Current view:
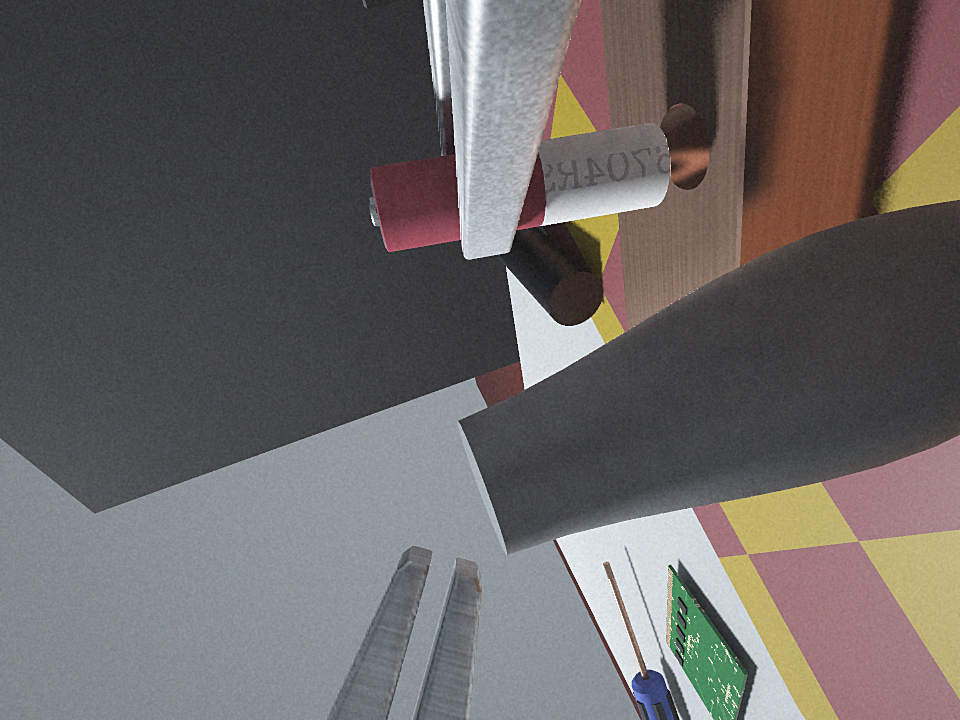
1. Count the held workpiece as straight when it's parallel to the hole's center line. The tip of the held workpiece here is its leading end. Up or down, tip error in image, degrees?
Down 7.6°
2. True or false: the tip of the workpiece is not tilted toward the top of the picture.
True
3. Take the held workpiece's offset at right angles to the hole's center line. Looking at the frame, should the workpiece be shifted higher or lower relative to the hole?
Higher
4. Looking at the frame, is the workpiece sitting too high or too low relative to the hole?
Too low
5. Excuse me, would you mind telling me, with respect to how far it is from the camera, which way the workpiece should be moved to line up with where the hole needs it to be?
Farther from the camera
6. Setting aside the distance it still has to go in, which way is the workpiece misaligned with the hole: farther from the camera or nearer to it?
Nearer
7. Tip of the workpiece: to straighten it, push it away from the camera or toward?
Away
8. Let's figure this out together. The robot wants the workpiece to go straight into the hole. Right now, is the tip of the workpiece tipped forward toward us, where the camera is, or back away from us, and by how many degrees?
Forward toward us, 5.3 degrees.
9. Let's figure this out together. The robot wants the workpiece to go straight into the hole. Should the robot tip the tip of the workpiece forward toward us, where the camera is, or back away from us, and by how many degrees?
Back away from us, 5.3 degrees.
